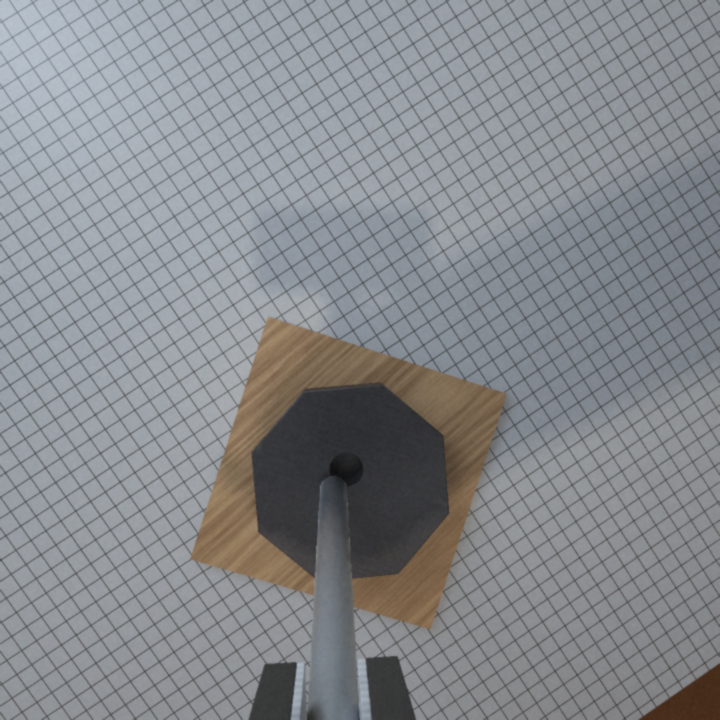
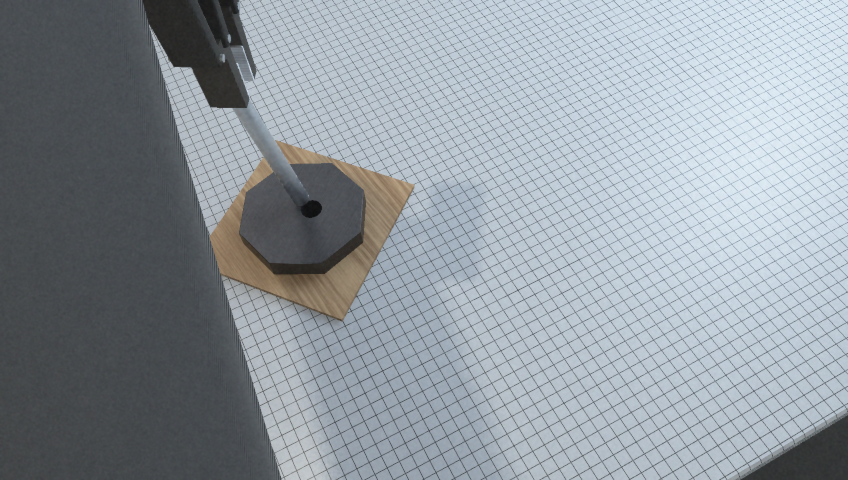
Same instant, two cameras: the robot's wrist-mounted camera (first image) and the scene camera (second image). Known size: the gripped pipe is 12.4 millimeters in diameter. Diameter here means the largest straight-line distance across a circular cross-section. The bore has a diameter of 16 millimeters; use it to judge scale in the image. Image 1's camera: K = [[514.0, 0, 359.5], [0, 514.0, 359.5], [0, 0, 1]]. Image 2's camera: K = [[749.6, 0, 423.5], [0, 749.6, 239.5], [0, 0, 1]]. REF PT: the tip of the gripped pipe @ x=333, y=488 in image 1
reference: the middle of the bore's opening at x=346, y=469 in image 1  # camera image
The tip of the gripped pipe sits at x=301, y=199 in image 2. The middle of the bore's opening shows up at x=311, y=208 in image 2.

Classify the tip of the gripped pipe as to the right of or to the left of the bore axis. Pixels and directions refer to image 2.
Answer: left
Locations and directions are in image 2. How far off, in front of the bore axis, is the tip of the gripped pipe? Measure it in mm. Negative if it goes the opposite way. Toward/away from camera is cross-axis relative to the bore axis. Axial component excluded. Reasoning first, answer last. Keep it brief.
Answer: Image 2: leading end at x=301, y=199, bore at x=311, y=208
Image 1: leading end at x=333, y=488, bore at x=346, y=469
Let g be the gap along the axis, d the offset away from image 2's camera, and s the offset to the right in image 2
s ≈ -4.7 mm
In image 2 it looks 8.9 mm out along the axis: 0.59 g + 0.81 d + 0.01 s = 8.9
In image 1 it looks -6.9 mm across the axis (right is positive): -0.95 d - 0.33 s = -6.9
Solving: g = 3.0 mm, d = 8.9 mm
Answer: -8.9
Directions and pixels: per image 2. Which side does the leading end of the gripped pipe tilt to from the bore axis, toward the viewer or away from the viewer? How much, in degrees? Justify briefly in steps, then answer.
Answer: Leading end at x=301, y=199
50 mm back along its center line: x=275, y=157
If it were straight, that would be at x=287, y=157
The difference has a component of 4.3 px away from the viewer
At about 1.11 px/mm, that's 4.3 / 1.11 = 3.9 mm
Its back end leans asin(3.9 / 50) = 4° that way, so its leading end points toward the viewer
Answer: toward, 4°
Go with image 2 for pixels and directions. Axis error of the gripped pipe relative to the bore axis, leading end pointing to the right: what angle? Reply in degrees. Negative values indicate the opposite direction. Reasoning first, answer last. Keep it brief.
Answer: Leading end at x=301, y=199
50 mm back along its center line: x=275, y=157
If it were straight, that would be at x=287, y=157
The difference has a component of 11.9 px to the left
At about 1.46 px/mm, that's 11.9 / 1.46 = 8.2 mm
Its back end leans asin(8.2 / 50) = 9° that way, so its leading end points to the right
Answer: 9
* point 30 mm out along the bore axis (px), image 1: x=348, y=486
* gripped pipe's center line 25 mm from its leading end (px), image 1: x=333, y=515
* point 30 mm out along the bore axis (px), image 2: x=303, y=185
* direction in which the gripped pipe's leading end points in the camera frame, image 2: [0.23, 0.53, 0.81]
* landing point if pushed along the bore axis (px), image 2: x=302, y=201
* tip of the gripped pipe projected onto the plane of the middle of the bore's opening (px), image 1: x=333, y=486
